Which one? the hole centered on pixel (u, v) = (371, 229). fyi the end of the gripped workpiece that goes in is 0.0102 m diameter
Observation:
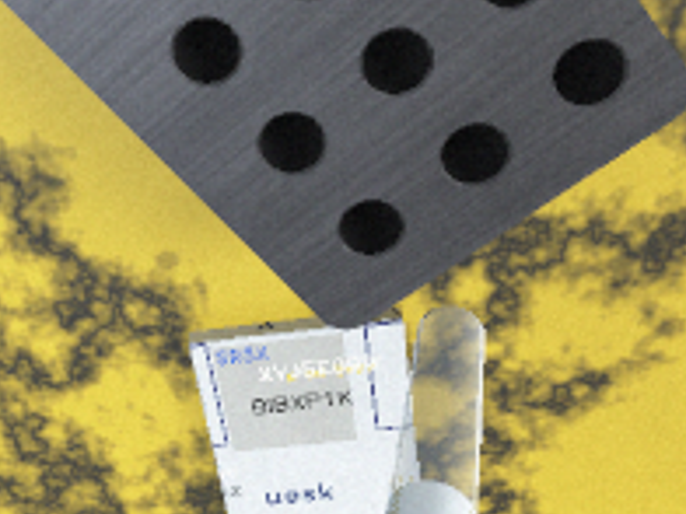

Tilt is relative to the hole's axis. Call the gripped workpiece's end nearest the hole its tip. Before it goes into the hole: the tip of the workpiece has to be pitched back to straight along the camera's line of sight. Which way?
Toward the lens

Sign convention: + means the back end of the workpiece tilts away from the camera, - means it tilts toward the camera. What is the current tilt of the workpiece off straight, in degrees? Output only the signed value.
-8.7

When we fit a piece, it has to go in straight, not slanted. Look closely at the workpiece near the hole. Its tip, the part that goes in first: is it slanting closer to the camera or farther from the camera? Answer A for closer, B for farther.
B

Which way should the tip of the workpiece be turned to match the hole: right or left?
Left

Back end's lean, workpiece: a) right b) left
b

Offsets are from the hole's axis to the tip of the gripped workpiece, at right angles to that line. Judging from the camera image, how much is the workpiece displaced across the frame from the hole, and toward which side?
8.4 mm toward the right

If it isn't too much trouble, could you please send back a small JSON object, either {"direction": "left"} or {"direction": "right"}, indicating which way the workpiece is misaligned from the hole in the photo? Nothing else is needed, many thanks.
{"direction": "right"}

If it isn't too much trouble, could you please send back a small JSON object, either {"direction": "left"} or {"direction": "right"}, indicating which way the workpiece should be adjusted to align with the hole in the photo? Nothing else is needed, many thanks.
{"direction": "left"}
